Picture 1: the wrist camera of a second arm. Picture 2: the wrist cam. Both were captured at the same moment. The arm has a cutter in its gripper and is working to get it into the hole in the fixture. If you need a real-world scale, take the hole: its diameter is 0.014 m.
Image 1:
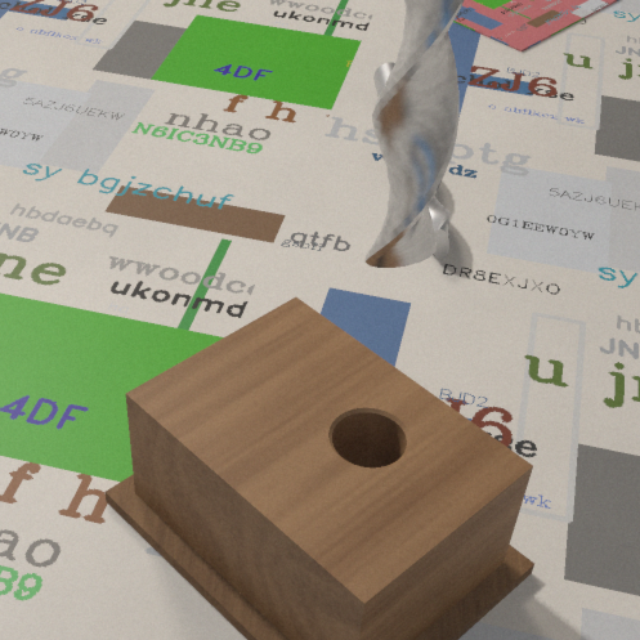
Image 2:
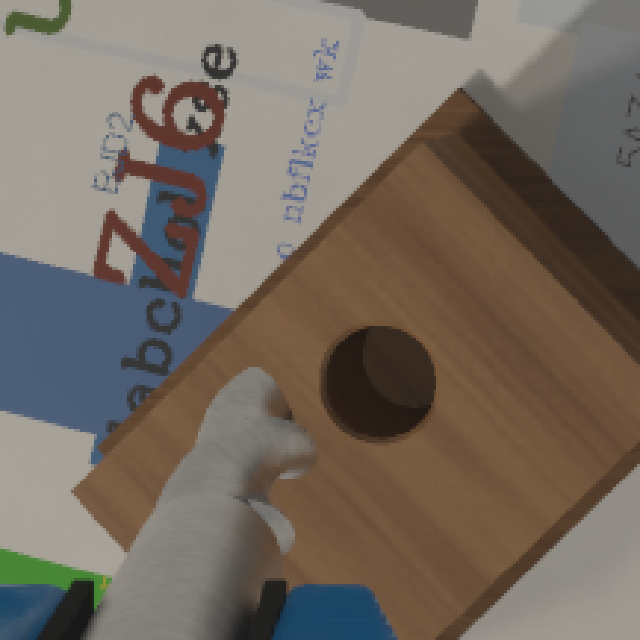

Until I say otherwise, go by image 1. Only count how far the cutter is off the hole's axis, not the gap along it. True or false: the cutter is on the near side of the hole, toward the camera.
False

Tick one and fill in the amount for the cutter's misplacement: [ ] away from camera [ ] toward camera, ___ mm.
Away from camera, 4.8 mm

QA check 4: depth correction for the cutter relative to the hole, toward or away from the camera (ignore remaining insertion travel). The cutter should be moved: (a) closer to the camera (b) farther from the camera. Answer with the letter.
a

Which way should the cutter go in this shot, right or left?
It should go left.

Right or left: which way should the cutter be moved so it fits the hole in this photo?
left

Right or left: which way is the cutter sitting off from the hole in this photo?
right

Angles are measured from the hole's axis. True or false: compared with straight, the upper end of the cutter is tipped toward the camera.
True

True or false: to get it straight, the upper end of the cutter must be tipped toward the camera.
False
